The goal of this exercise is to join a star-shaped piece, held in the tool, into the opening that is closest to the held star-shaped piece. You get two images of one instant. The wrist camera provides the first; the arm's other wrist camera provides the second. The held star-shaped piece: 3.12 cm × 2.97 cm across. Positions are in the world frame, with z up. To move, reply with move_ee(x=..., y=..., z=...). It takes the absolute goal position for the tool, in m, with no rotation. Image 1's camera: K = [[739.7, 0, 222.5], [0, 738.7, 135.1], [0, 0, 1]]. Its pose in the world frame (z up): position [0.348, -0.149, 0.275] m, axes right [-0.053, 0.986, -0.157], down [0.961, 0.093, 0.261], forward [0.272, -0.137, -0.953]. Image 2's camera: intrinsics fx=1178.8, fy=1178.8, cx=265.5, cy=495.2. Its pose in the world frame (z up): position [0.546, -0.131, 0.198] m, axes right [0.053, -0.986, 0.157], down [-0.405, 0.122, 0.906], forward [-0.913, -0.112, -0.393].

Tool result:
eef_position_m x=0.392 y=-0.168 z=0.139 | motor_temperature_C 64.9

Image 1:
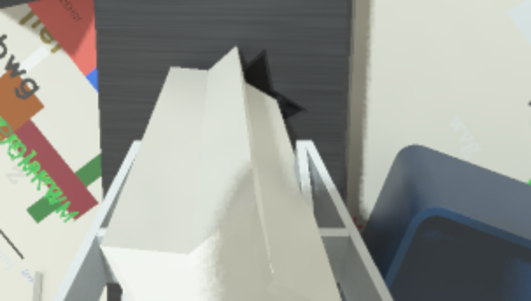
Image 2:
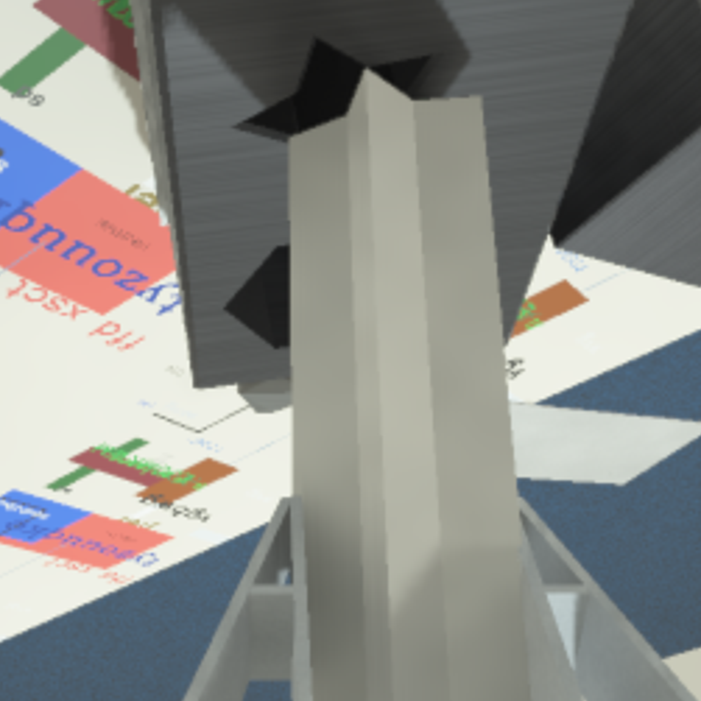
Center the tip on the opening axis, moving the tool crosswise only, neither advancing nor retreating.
move_ee(x=0.395, y=-0.161, z=0.139)
